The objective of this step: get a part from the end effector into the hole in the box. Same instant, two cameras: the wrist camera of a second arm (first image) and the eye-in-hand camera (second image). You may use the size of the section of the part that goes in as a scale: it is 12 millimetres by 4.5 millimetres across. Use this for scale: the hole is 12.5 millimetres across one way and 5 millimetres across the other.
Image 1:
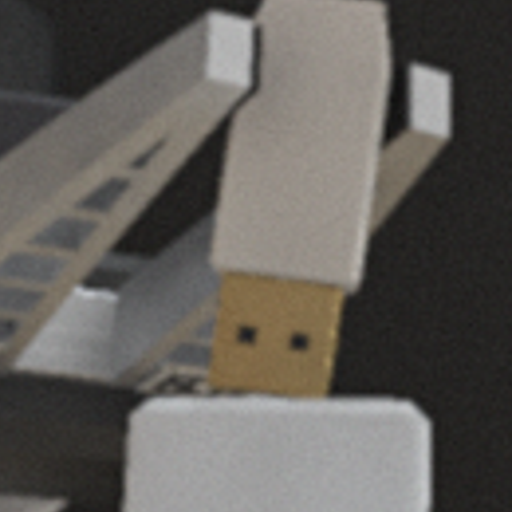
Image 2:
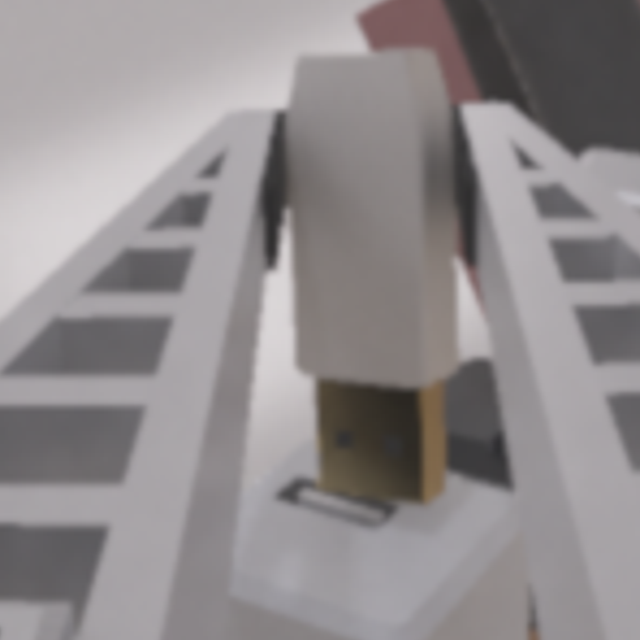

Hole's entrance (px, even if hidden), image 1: [320, 424]
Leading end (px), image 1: [267, 395]
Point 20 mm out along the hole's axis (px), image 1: [327, 240]
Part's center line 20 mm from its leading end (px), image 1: [295, 205]
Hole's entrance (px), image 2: [336, 502]
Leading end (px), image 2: [381, 492]
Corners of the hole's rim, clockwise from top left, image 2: [270, 497], [297, 474], [402, 506], [377, 531]
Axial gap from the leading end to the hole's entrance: 3.0 mm
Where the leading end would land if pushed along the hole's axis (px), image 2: [382, 517]
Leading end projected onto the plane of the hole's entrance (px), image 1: [266, 423]

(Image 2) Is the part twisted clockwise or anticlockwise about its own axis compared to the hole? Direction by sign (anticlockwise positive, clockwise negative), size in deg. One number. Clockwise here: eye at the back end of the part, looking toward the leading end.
2

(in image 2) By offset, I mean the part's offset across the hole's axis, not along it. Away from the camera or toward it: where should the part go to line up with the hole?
Away from it

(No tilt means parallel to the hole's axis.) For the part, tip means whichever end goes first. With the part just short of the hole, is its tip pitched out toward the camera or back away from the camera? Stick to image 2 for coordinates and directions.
Out toward the camera

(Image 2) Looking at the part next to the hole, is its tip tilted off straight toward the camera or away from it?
Its tip is tilted off toward the camera.

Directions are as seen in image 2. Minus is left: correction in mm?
-4.6 mm

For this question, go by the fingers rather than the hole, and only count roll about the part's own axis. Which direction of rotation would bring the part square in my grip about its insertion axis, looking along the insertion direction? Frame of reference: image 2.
Counterclockwise

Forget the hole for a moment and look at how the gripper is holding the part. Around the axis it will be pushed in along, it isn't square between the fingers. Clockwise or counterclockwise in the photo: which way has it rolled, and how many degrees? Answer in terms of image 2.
clockwise, 29 degrees

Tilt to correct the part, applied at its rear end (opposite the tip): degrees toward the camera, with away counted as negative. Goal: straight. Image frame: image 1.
-13°

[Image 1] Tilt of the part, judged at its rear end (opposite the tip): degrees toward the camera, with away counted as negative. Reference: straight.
13°
